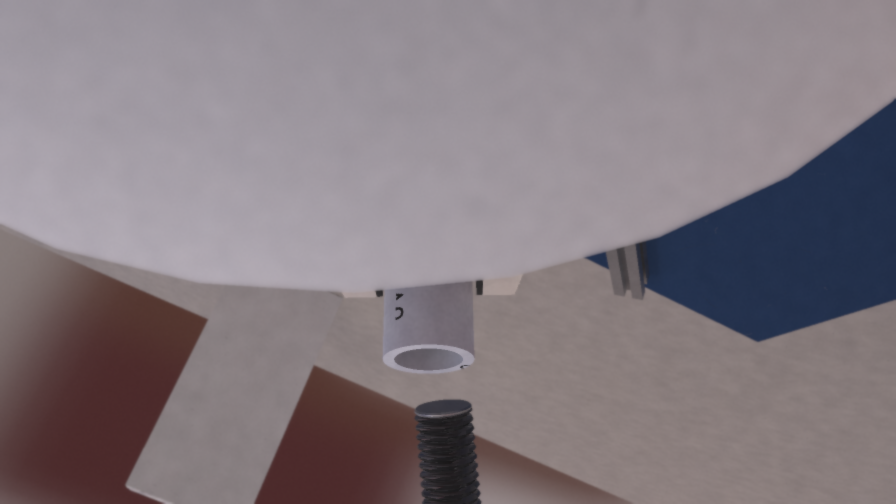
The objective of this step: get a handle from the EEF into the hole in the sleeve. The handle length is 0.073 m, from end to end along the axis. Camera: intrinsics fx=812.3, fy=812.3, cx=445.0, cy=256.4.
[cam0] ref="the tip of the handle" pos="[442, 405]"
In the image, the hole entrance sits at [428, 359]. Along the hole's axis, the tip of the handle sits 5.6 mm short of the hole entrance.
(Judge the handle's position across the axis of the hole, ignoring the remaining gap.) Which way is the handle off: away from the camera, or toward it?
away

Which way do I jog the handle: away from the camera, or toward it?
toward

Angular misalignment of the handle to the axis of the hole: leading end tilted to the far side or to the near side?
near side

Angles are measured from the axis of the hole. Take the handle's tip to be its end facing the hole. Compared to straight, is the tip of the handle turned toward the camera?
Yes

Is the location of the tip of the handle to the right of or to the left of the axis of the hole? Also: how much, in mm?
right, 2.3 mm

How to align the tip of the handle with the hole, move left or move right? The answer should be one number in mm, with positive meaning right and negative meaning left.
-2.3

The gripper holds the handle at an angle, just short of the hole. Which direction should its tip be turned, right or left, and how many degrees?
Right, 5 degrees

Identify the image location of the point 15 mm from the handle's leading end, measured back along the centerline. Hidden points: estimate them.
[451, 494]

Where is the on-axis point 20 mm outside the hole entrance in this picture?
[428, 486]

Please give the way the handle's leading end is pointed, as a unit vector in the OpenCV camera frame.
[-0.09, -0.99, -0.05]

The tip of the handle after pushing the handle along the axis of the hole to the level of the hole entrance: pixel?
[442, 373]
